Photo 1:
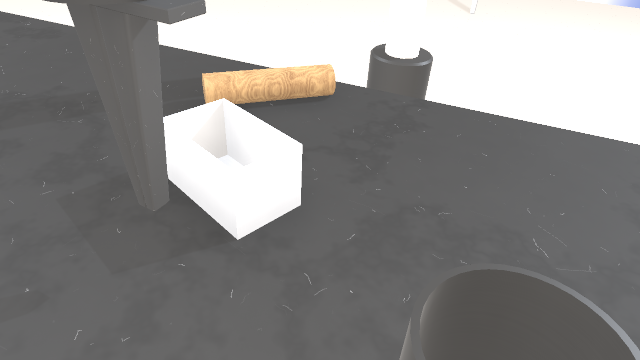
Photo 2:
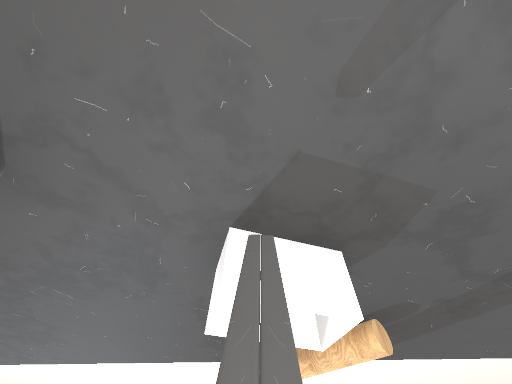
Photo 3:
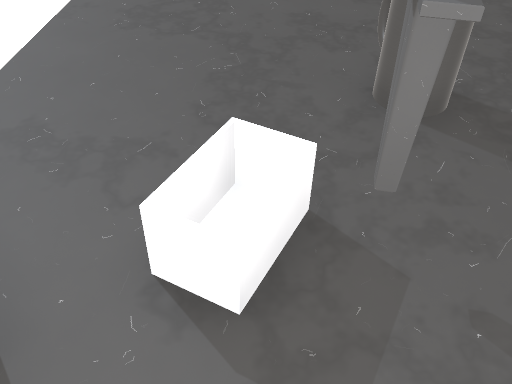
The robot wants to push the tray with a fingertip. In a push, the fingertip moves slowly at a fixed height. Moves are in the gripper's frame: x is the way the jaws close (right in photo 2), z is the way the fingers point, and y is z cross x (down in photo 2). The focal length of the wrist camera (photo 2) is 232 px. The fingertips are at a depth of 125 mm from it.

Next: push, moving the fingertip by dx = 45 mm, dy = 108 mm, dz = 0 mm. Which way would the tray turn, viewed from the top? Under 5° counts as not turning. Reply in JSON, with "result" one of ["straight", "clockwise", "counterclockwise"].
{"result": "clockwise"}

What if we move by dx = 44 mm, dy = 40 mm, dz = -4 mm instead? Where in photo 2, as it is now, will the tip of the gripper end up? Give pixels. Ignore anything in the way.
(330, 290)

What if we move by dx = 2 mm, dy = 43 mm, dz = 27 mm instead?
(263, 251)

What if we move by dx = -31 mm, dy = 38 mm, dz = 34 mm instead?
(219, 238)

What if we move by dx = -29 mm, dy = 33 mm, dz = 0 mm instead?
(214, 275)

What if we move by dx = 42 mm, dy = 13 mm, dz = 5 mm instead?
(332, 250)

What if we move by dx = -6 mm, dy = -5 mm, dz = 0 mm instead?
(249, 235)

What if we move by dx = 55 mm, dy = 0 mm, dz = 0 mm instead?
(365, 242)
